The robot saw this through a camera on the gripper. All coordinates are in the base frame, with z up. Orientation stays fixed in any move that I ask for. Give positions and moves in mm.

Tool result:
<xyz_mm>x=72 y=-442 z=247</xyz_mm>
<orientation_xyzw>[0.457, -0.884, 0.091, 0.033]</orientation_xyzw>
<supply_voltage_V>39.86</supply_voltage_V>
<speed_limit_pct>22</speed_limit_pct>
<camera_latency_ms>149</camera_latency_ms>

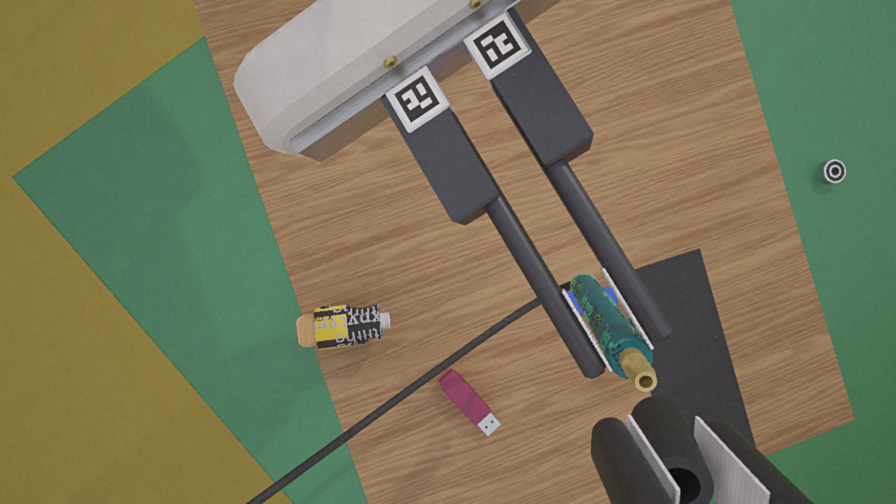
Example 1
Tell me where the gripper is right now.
x=72 y=-442 z=247
